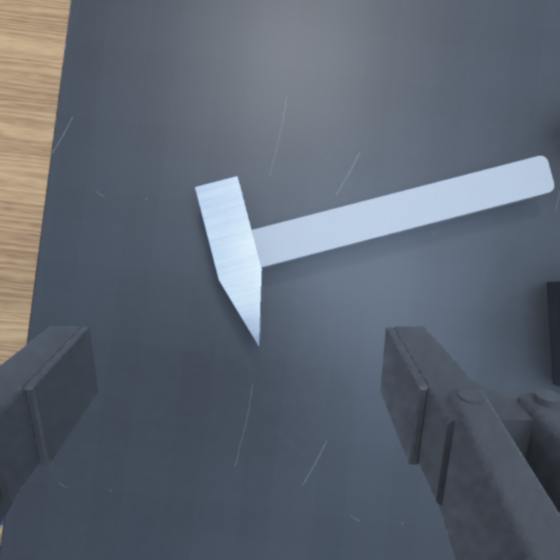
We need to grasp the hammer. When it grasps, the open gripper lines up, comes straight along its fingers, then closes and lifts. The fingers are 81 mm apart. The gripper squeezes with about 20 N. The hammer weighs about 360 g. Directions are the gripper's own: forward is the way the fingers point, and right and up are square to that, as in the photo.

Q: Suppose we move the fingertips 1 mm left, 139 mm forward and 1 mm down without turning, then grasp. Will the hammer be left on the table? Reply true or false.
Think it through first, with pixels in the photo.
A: Open fingertips: (184, 242) and (326, 243)
Their height above the table: 12 mm
Way in: a finger hits the hammer at (328, 249).
Answer: true

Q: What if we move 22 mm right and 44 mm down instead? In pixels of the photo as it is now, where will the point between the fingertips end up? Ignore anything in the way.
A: (313, 483)

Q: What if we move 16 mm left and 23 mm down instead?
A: (186, 429)
